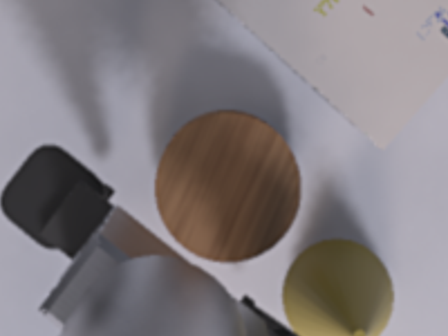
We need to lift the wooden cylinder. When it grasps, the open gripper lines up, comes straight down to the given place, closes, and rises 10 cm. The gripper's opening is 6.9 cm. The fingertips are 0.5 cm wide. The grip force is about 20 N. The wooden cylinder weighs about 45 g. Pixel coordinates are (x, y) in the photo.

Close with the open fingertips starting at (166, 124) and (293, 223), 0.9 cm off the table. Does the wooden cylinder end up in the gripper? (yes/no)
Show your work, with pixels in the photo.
Way in: clear.
The fingers overlap it by 1.7 cm from their tips.
Width at the pads: 6.0 cm
Once gripped, the pads press on it head-on.
Weight: about 45 g
Center of mass: (227, 182), 0.3 cm horizontally from the middle of where it's gripped
The pads can hold that.
Answer: yes
